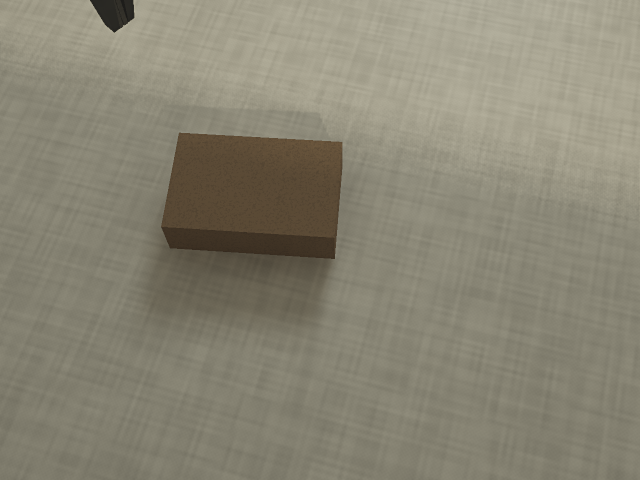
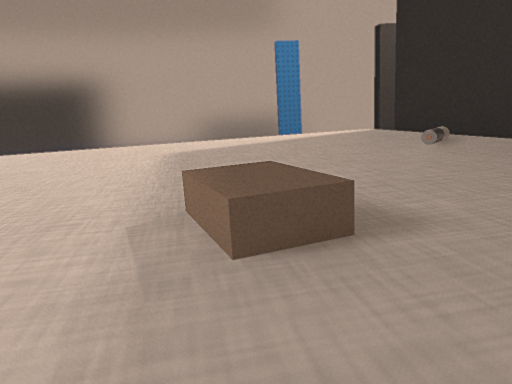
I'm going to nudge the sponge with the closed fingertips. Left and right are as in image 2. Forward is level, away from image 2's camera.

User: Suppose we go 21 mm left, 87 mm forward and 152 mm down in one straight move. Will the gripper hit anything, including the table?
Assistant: Yes.
